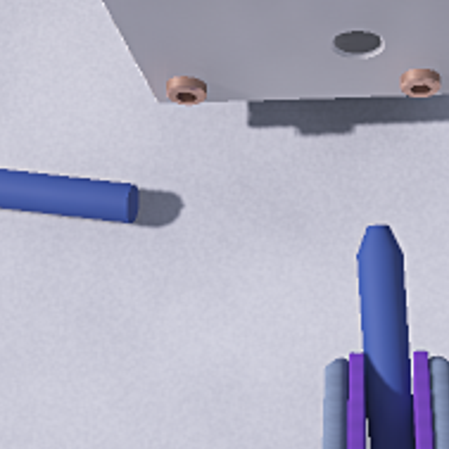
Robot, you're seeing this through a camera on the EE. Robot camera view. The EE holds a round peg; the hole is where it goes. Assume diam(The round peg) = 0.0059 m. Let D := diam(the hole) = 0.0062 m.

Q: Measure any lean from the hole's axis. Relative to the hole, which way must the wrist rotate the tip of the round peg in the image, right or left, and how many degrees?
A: Right, 3 degrees

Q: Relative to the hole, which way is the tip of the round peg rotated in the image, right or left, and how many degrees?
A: Left, 3 degrees

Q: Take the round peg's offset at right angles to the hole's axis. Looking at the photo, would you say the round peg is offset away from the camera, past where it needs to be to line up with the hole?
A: Yes

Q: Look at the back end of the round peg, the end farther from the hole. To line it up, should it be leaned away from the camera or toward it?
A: Toward it

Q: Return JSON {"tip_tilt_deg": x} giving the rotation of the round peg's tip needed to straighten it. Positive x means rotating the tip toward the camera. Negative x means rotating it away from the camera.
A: {"tip_tilt_deg": -12}

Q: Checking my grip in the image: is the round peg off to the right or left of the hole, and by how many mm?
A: Right, 2.1 mm
